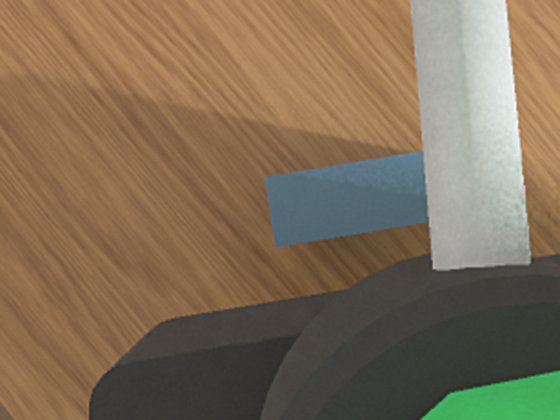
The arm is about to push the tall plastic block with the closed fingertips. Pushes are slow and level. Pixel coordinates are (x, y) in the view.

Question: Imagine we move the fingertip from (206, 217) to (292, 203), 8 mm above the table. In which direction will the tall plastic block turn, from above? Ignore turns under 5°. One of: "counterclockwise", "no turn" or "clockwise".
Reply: no turn
